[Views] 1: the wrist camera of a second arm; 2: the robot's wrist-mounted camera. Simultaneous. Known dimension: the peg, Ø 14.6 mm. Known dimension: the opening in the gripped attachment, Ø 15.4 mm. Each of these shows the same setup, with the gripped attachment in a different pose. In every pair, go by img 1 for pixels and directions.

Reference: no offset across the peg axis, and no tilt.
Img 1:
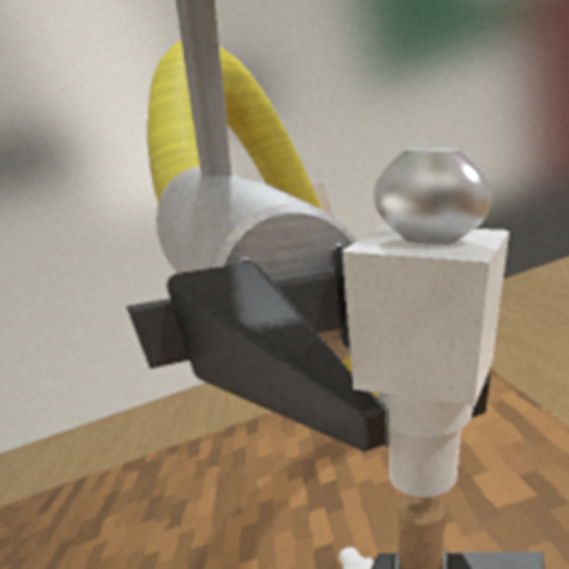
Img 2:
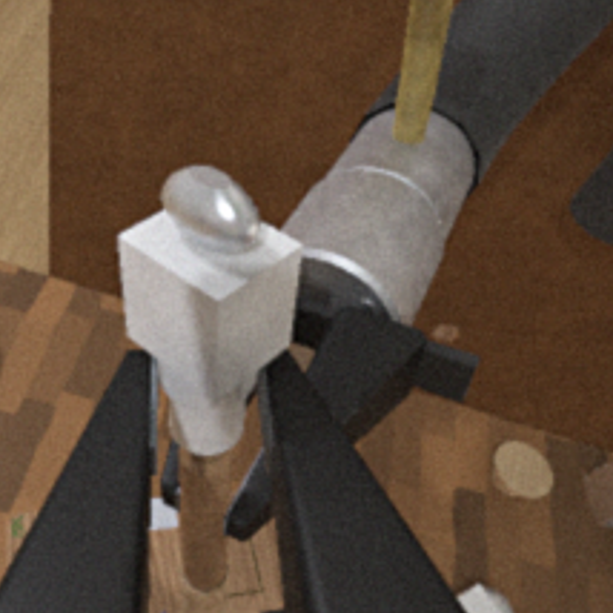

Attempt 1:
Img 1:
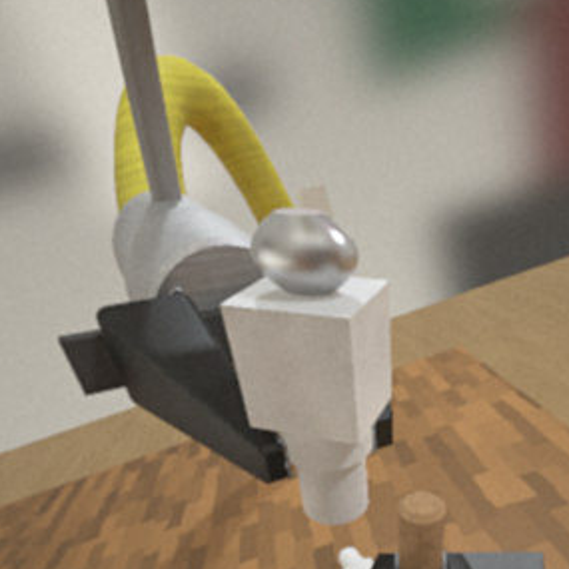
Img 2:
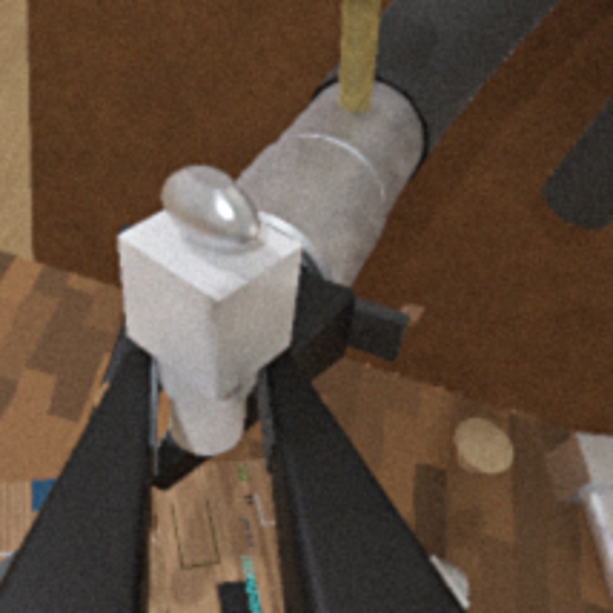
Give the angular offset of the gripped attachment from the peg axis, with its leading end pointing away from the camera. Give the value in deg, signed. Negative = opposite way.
0
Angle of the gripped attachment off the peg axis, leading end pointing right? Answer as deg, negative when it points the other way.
0
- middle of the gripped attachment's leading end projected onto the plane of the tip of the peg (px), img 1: [336, 505]

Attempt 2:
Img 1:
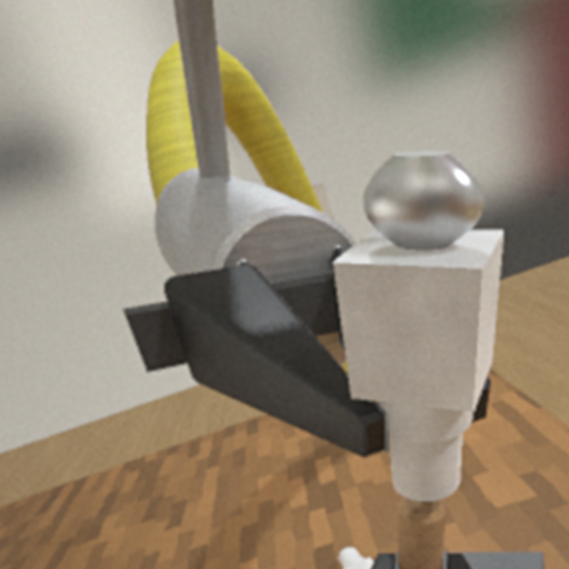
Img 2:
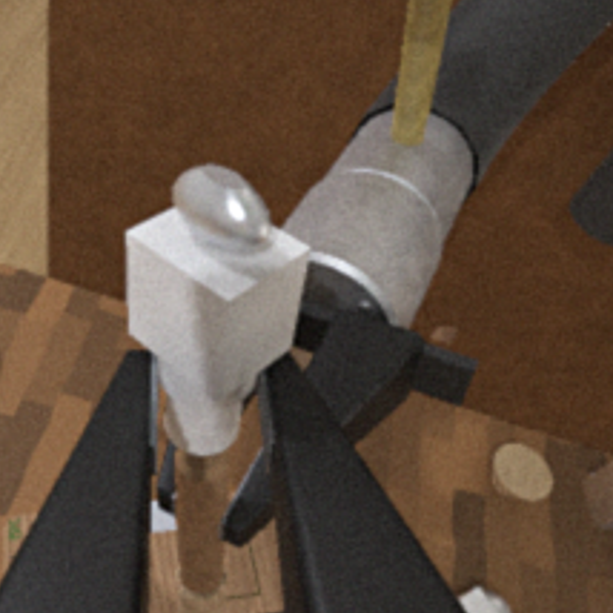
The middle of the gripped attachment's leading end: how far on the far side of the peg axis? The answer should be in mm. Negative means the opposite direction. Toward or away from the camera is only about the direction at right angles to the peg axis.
-1.4
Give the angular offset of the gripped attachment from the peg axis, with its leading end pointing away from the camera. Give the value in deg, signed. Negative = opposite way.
2
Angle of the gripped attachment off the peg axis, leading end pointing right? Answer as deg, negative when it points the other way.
2
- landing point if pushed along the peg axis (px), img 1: [425, 505]
